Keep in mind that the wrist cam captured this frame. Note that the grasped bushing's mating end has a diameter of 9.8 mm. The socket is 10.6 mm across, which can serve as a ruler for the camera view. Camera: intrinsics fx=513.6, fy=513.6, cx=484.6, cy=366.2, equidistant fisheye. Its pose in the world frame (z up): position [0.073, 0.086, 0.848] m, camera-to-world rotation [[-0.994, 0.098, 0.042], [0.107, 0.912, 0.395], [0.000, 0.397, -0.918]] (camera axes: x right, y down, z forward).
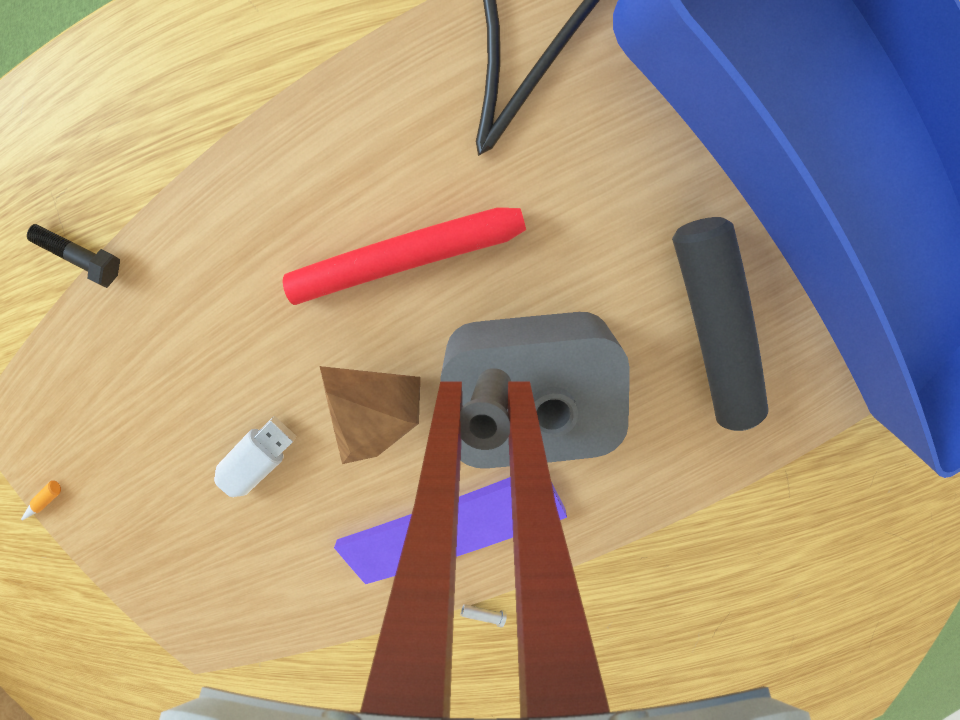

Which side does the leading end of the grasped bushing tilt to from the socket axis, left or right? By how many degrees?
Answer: Right, 7.4°
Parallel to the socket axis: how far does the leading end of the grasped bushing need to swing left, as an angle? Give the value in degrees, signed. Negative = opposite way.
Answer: 7.4
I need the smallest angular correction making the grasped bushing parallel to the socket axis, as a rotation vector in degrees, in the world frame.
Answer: [-1, -7, 0]
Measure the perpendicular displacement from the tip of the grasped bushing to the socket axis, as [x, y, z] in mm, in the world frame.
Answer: [-16.6, 14.9, 0.0]
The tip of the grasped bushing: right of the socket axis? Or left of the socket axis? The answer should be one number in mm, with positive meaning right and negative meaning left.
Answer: -16
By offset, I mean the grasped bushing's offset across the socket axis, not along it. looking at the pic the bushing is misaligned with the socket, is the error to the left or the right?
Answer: to the left
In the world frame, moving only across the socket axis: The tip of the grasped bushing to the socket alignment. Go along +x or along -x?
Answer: -x
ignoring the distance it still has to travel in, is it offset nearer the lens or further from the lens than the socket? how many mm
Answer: nearer the lens, 16 mm
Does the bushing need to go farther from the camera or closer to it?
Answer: Farther from the camera, by 16 mm.
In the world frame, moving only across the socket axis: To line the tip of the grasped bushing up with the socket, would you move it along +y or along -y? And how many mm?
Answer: +y, 15 mm
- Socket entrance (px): [553, 416]
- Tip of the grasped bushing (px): [494, 384]
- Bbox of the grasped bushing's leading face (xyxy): [477, 368, 511, 399]
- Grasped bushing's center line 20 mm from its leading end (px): [485, 418]
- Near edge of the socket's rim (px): [551, 400]
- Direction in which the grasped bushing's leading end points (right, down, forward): [0.13, -0.39, 0.91]
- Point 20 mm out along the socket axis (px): [562, 452]
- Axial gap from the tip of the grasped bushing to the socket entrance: 5 mm
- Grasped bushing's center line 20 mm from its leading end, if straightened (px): [495, 419]
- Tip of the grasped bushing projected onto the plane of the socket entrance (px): [494, 376]
